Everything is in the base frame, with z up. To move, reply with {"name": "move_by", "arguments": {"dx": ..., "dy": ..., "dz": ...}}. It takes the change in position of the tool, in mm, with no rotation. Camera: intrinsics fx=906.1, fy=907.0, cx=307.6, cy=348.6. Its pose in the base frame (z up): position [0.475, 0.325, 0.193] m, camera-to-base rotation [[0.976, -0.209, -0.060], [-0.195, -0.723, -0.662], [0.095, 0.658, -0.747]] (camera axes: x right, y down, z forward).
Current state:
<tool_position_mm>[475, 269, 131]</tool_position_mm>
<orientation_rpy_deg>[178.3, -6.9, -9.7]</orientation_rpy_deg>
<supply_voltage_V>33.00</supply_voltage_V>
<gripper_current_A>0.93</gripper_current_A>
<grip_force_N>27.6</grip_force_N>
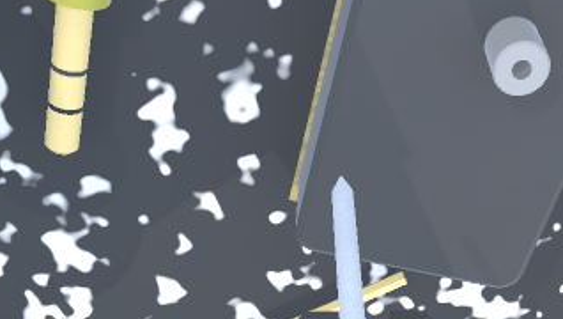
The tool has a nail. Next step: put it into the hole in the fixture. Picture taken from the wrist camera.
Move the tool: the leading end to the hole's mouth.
{"name": "move_by", "arguments": {"dx": 32, "dy": -10, "dz": -36}}
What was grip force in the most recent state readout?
27.6 N
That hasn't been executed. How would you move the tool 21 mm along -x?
{"name": "move_by", "arguments": {"dx": -21, "dy": 0, "dz": 0}}
